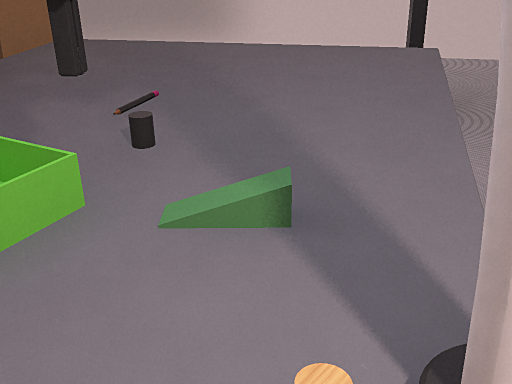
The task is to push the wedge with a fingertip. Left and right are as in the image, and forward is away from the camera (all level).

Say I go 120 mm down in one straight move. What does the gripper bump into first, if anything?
Nothing
